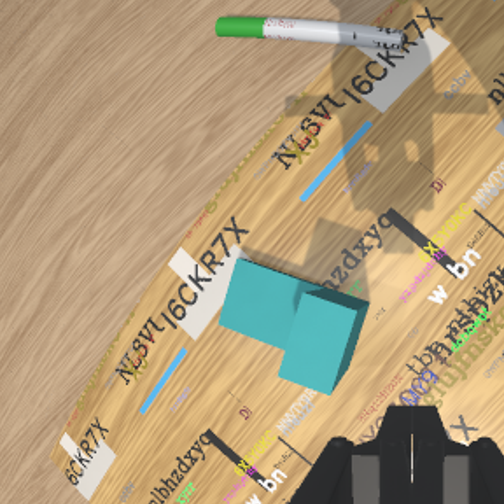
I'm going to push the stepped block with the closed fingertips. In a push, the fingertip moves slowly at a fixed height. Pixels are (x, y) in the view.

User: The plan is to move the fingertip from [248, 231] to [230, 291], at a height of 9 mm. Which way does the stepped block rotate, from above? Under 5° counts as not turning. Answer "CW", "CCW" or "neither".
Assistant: CCW
